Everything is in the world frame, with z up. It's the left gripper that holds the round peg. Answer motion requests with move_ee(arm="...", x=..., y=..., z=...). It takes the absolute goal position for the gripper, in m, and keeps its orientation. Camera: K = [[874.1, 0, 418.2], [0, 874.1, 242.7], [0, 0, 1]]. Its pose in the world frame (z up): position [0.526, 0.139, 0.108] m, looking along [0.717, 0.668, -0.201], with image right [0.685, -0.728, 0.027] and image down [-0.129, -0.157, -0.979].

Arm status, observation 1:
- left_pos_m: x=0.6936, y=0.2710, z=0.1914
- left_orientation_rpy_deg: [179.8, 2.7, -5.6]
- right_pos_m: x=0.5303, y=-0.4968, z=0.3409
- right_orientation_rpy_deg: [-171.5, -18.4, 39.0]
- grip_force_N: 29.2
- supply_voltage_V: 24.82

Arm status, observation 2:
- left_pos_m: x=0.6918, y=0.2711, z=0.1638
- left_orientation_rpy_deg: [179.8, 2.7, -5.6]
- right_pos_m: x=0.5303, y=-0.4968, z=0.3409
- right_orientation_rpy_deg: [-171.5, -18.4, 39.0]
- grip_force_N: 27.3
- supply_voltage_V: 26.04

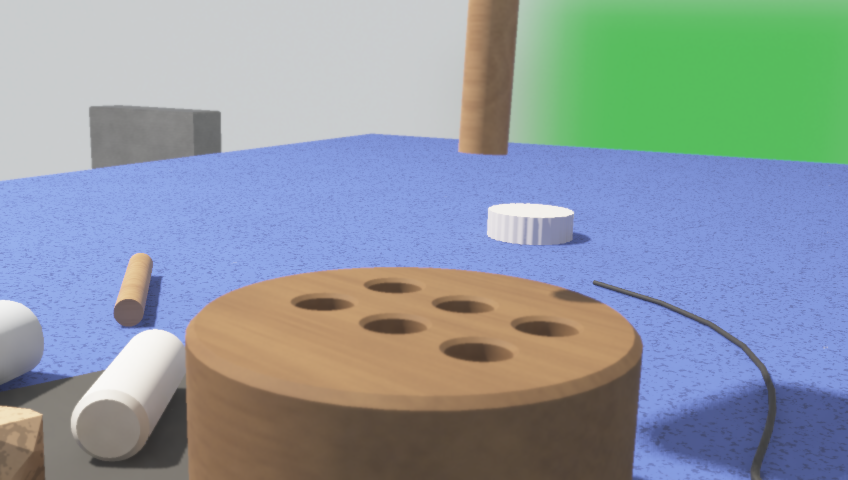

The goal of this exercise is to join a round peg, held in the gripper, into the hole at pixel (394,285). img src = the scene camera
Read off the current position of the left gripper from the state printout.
x=0.6918, y=0.2711, z=0.1638
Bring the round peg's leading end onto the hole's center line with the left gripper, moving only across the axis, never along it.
move_ee(arm="left", x=0.6796, y=0.2875, z=0.1638)
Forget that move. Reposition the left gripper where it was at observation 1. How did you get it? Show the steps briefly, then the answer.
Now at x=0.6918, y=0.2711, z=0.1638
Move by x=0.0018, y=-0.0001, z=0.0276
x: 0.6918 + 0.0018 = 0.6936
y: 0.2711 - 0.0001 = 0.2710
z: 0.1638 + 0.0276 = 0.1914
=> move_ee(arm="left", x=0.6936, y=0.2710, z=0.1914)
